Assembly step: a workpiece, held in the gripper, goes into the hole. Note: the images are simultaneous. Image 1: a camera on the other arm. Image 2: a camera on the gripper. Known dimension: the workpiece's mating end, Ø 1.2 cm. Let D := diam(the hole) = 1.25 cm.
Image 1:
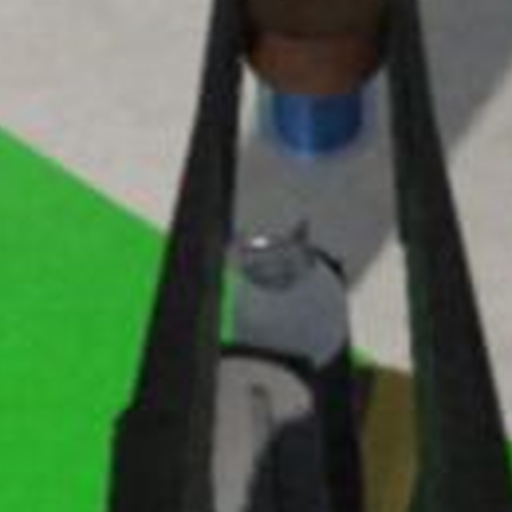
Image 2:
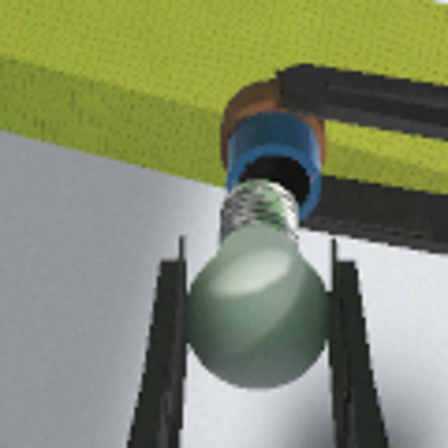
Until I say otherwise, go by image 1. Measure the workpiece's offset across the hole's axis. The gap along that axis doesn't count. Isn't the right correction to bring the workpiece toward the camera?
Yes
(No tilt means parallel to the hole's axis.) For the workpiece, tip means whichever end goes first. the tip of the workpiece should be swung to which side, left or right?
right
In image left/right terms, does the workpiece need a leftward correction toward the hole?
No
